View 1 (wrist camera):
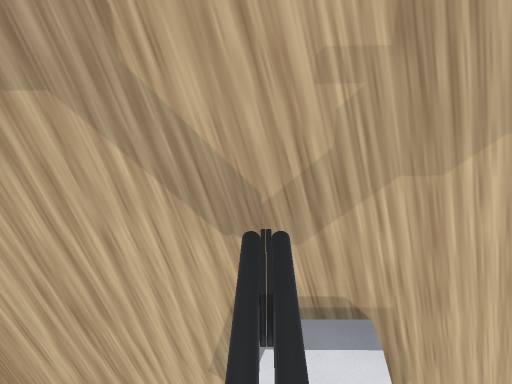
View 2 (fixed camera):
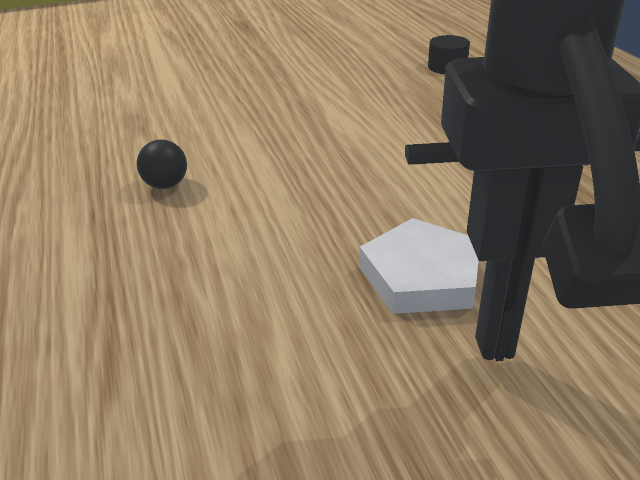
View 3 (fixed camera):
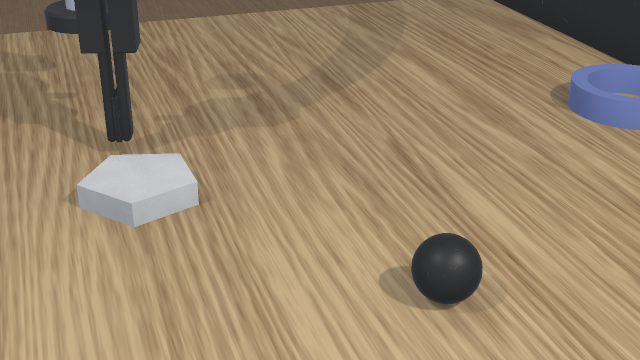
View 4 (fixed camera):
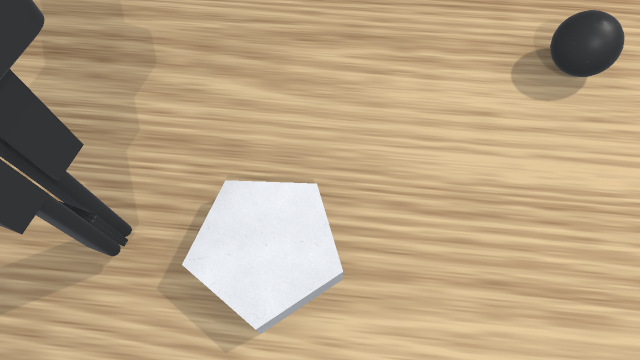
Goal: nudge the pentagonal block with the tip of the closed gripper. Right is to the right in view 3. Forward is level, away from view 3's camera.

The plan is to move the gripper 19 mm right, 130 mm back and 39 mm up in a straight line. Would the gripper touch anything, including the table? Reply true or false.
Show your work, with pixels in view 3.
Path of the gripper's tip: (121, 137) to (101, 162)
Height above the table: 12 mm to 51 mm
Nothing is in the way.
Answer: false
